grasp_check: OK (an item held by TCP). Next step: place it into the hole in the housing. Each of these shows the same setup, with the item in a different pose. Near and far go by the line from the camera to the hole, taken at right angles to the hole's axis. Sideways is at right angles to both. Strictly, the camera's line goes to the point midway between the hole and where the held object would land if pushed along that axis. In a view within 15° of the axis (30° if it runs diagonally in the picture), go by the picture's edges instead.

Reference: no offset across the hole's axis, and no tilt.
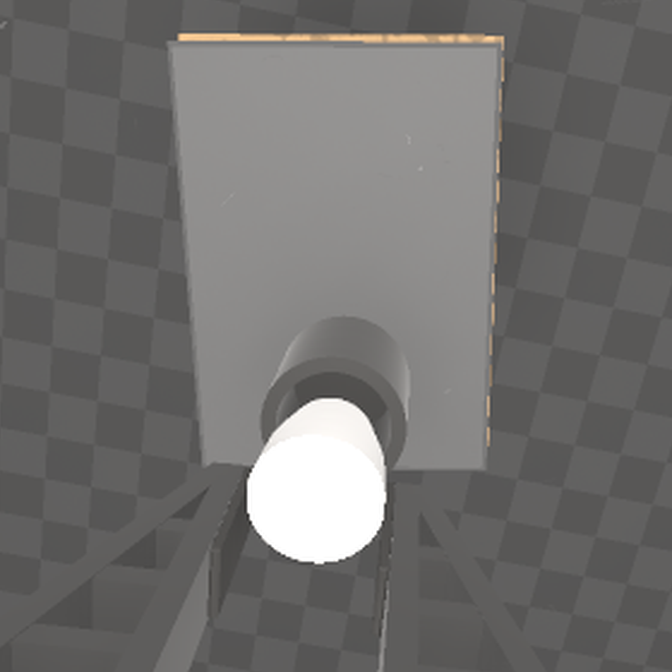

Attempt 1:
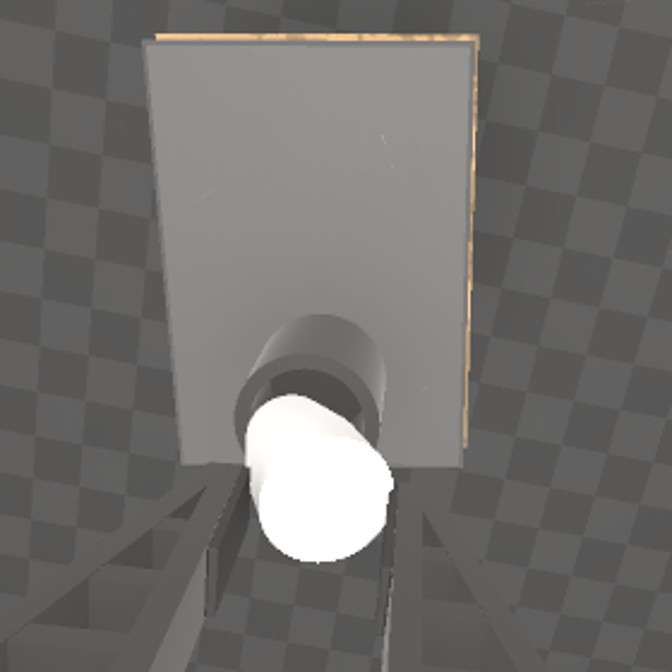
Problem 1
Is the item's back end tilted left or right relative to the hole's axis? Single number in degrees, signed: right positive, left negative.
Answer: 19.5
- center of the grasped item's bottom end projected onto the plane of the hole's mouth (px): [294, 420]

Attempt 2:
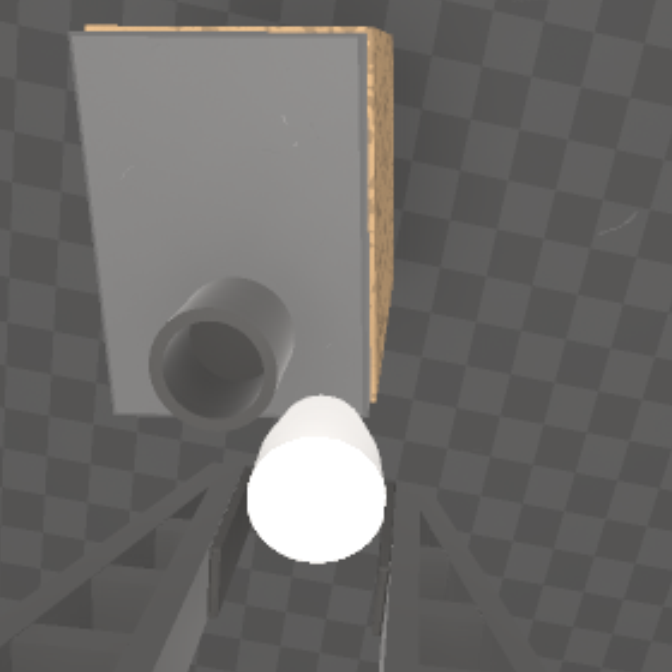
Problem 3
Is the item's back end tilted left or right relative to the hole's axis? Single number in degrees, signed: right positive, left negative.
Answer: 4.0
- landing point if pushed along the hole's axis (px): [337, 378]

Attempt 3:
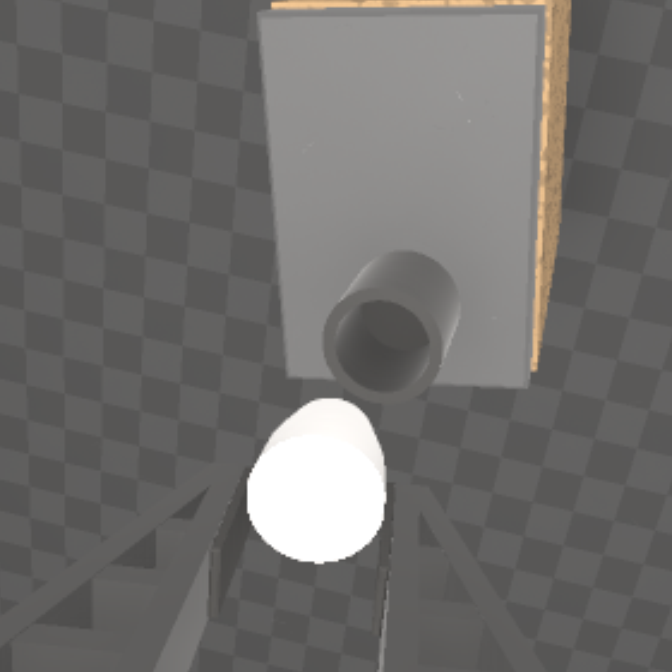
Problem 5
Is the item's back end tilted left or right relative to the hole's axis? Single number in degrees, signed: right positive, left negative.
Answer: 5.6
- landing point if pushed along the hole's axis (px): [381, 347]

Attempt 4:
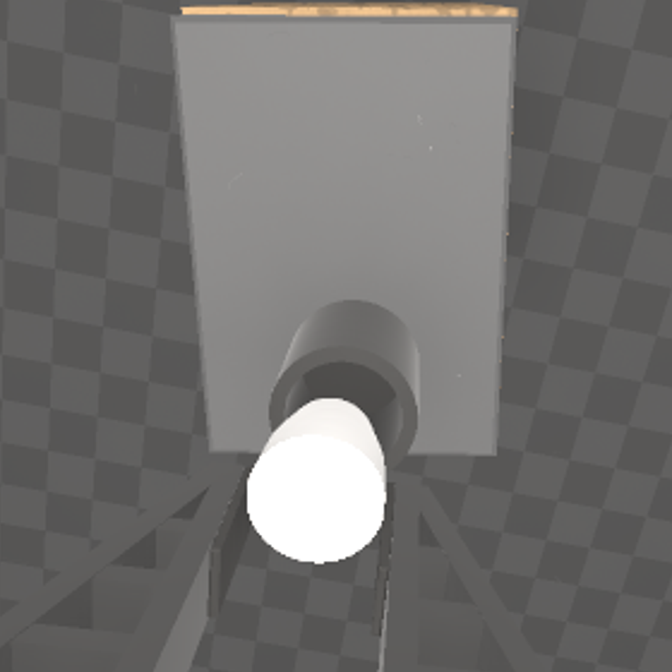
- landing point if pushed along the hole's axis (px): [332, 430]

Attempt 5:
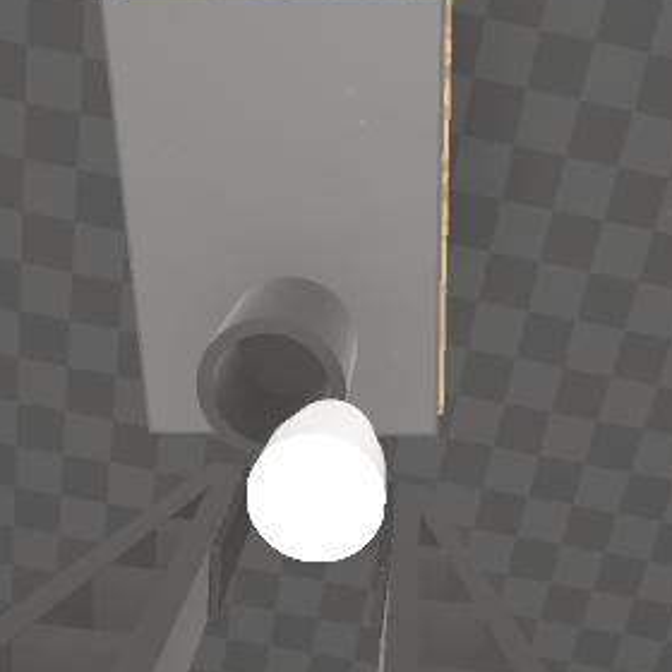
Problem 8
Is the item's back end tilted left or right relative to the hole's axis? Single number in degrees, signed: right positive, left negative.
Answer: -0.9
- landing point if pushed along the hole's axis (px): [333, 432]

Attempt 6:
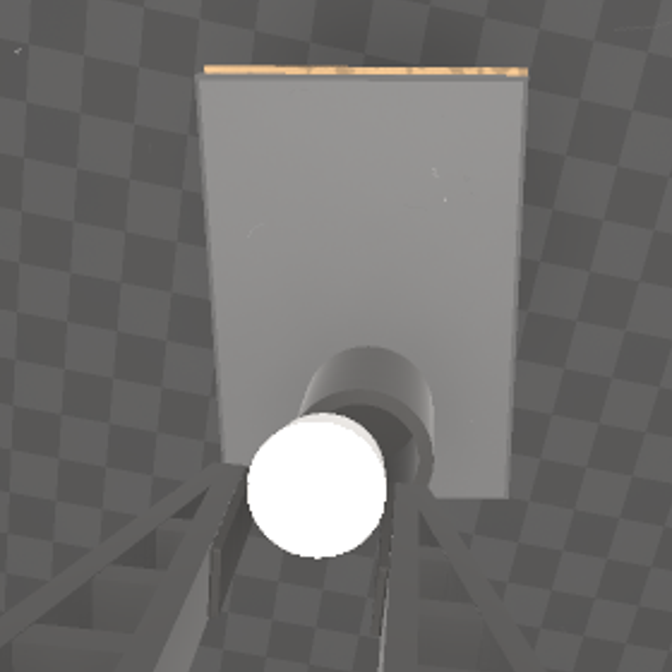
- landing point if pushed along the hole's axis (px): [332, 452]

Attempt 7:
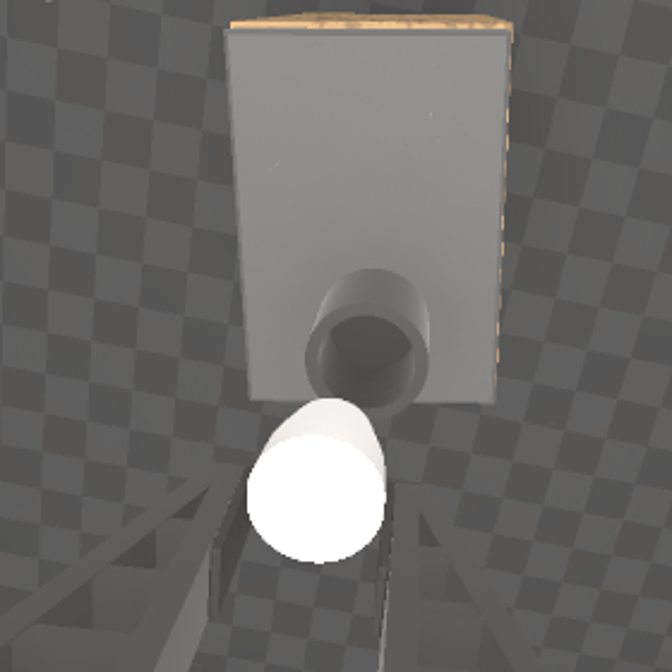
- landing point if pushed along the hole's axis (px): [349, 360]
